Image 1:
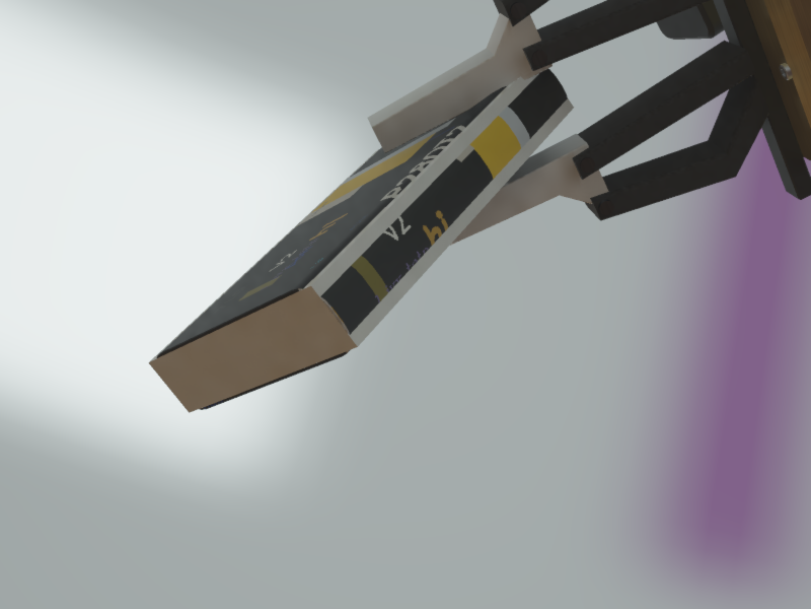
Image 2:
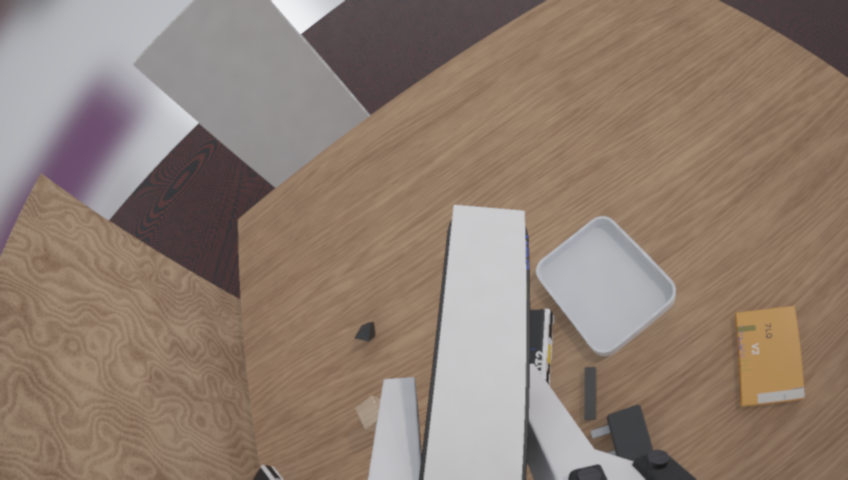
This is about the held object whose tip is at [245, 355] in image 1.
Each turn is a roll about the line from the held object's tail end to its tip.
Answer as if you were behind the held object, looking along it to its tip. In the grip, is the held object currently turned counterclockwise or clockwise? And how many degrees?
12° clockwise

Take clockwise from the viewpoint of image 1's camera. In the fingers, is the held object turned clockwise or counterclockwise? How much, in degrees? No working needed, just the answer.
12° counterclockwise

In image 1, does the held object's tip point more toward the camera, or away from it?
Toward

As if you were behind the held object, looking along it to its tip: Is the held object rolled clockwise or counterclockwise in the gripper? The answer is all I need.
Clockwise

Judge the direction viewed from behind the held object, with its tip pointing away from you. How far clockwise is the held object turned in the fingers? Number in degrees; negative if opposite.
12
